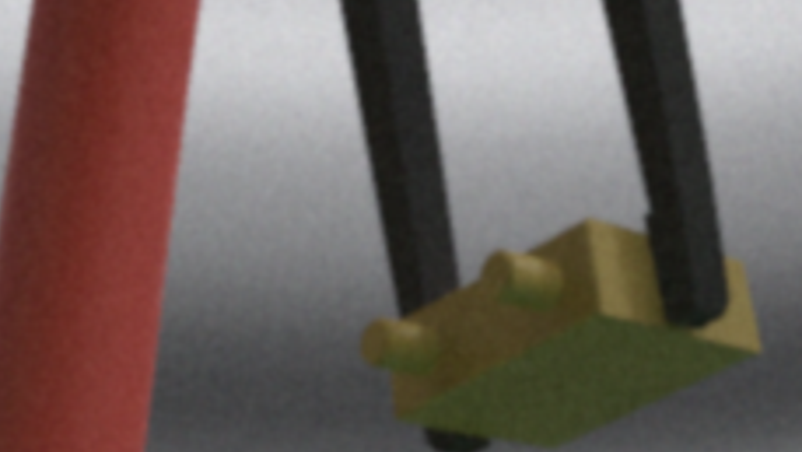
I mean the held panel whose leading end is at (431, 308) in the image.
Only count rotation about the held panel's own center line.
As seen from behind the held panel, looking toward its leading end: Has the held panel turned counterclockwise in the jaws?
Yes
